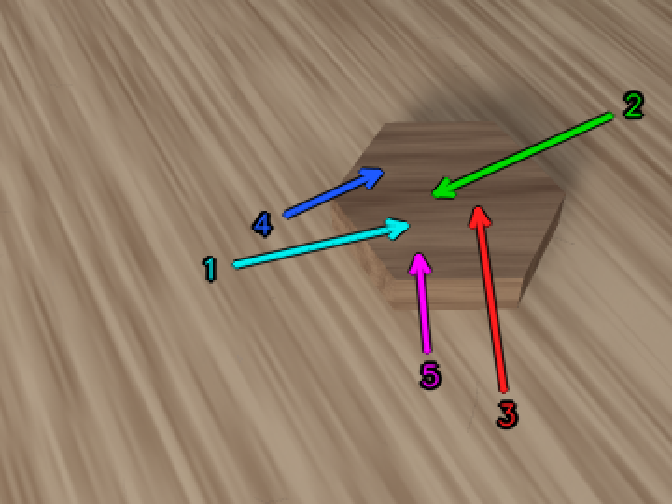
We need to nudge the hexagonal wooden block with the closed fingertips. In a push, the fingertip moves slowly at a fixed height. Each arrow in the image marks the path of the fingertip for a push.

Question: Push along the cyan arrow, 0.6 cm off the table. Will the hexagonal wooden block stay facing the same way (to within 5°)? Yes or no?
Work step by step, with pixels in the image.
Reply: The push goes from [236, 264] to [404, 225].
In the image, it goes mostly right.
The center of mass is at [446, 209]. Projected to the push's height, it's at [446, 215].
The push's line passes through the center of mass.
Pushing right, through the center of mass, slides it with almost no turn.
Answer: Yes
